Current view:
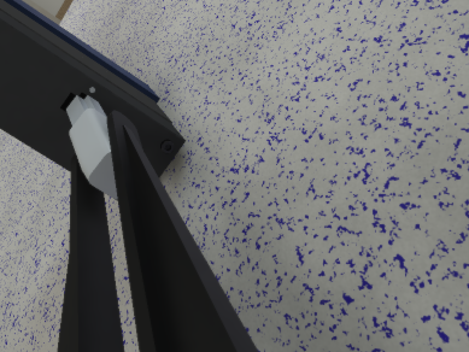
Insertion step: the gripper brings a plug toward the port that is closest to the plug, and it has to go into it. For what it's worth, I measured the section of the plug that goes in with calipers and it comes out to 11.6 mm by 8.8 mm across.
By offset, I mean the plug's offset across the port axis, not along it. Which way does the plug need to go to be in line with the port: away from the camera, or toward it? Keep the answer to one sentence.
It needs to go toward the camera.

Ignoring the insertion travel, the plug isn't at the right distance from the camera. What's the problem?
It's too far from the camera.

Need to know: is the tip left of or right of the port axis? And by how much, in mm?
Right, 1.5 mm

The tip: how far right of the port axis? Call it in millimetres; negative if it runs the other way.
1.5

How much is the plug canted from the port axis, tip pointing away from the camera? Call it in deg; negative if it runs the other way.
-4.7
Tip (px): [83, 110]
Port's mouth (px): [78, 108]
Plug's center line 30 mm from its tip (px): [104, 153]
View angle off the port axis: 22.6°
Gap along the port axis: 0.7 mm
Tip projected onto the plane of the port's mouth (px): [83, 109]
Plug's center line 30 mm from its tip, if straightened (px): [98, 148]
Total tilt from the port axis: 5.2°
